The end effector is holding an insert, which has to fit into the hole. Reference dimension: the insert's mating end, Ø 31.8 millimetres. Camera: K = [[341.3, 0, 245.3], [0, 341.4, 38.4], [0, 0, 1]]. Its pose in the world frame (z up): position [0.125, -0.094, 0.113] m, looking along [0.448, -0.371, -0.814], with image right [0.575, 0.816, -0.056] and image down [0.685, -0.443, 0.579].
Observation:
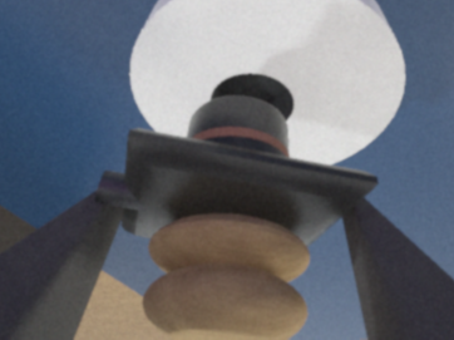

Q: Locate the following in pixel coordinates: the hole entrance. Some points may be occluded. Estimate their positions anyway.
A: (251, 104)

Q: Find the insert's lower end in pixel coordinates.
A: (238, 125)

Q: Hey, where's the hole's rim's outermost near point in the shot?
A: (254, 73)

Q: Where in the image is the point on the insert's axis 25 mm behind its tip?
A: (232, 204)

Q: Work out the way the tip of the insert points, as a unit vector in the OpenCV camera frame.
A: [0.05, -0.65, 0.76]

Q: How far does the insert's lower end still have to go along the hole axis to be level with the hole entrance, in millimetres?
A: 19.3 mm

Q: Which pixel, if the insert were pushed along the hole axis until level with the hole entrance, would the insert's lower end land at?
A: (242, 84)

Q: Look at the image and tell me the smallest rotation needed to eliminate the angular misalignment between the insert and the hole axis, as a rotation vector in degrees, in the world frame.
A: [-3, -5, 0]

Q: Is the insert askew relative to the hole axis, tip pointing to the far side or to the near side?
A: near side

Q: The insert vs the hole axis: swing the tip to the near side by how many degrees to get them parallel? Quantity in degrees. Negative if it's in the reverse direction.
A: -5

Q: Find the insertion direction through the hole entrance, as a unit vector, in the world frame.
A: [0.00, 0.00, -1.00]

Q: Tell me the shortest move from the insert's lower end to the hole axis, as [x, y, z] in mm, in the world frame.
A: [10.5, -3.0, 0.0]

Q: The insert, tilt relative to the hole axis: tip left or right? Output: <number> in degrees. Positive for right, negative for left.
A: -1

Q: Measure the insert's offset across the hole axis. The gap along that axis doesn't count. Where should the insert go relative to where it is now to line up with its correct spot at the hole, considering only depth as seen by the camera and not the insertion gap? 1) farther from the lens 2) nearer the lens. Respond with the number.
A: 1

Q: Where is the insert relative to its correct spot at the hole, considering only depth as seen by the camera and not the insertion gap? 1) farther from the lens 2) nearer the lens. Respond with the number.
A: 2

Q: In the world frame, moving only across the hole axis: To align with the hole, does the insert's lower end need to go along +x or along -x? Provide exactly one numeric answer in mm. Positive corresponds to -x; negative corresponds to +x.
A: -10.5
